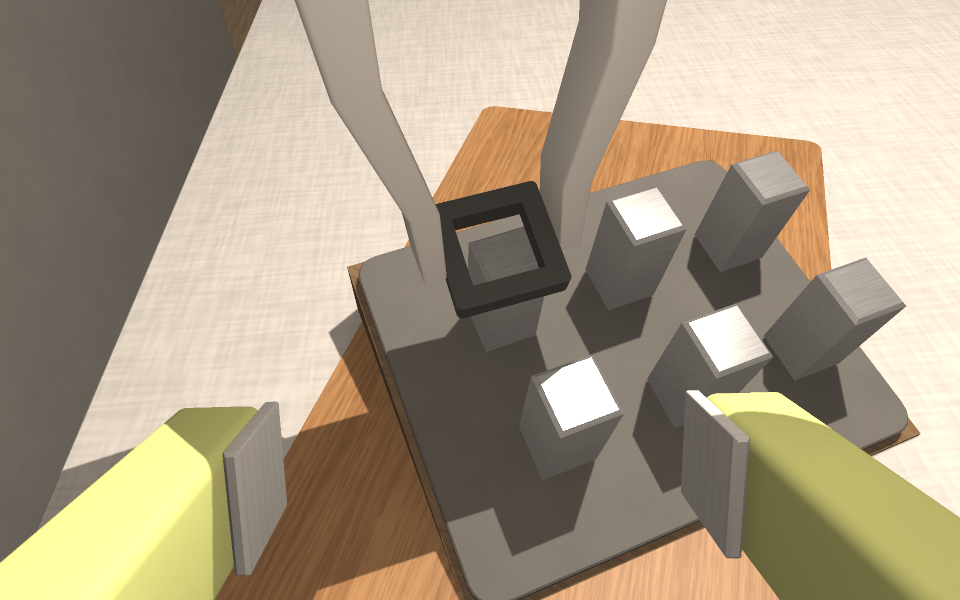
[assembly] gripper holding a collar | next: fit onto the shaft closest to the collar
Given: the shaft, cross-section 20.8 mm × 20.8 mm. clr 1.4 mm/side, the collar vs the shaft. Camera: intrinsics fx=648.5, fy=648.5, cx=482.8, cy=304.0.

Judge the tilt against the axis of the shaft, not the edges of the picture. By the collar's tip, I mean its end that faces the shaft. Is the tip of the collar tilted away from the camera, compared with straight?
Yes

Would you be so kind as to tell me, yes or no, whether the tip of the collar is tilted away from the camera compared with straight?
Yes

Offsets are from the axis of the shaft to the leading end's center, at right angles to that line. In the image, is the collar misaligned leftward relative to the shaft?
Yes

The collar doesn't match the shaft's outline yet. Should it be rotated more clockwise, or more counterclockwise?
It should be rotated more counterclockwise.

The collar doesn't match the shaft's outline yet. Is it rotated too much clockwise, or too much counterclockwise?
It's rotated too much clockwise.

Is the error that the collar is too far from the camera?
No

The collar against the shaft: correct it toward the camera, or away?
away

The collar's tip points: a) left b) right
a

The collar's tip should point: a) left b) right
b
